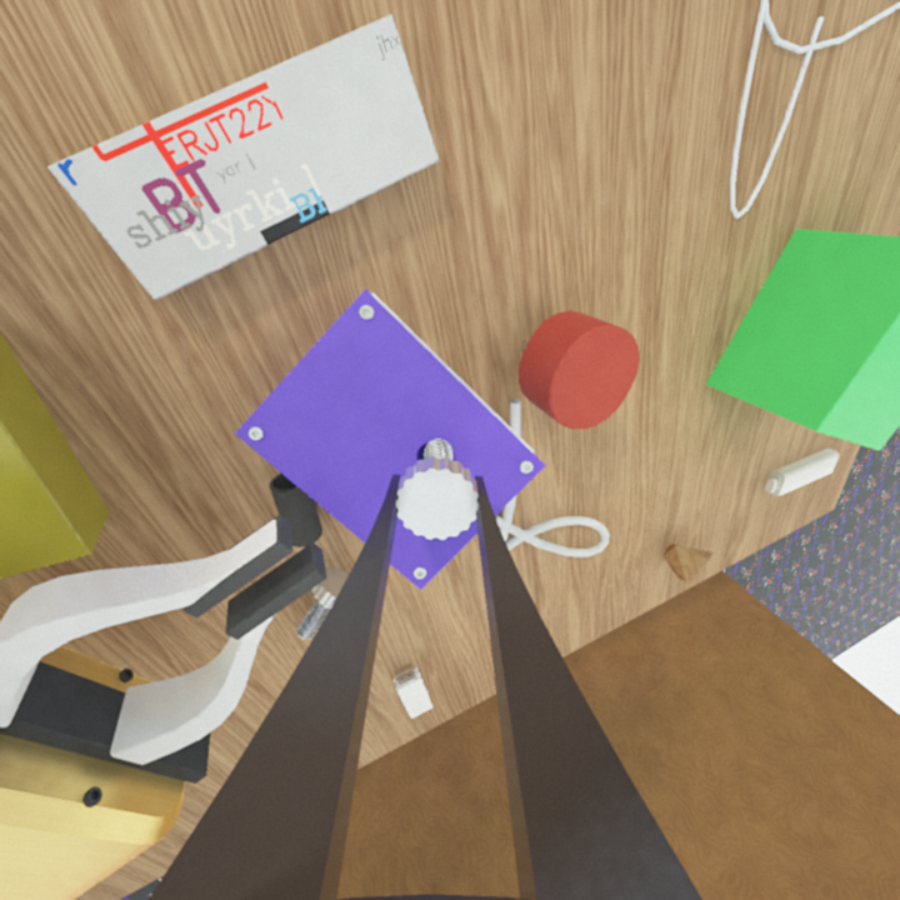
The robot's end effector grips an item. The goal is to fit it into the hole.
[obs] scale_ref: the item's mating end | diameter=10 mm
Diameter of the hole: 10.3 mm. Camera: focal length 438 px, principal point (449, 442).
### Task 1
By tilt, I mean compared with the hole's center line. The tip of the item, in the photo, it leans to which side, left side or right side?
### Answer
right
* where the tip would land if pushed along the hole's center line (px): (438, 450)
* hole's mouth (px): (430, 456)
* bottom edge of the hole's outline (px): (430, 470)
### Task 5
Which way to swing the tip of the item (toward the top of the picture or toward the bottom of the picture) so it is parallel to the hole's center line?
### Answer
down
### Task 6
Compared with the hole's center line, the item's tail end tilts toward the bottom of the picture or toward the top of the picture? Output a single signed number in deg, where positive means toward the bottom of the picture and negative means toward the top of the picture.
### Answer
+13
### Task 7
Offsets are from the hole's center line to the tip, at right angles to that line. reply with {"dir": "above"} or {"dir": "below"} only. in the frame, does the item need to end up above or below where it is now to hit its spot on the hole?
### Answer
{"dir": "below"}
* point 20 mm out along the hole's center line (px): (432, 470)
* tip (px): (438, 450)
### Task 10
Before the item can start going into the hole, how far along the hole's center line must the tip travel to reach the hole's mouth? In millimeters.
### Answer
Hard to tell from nearly end-on: about 0 to 16 mm. A side view would help.
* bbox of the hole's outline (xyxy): [416, 442, 444, 470]
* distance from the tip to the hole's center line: 3.6 mm
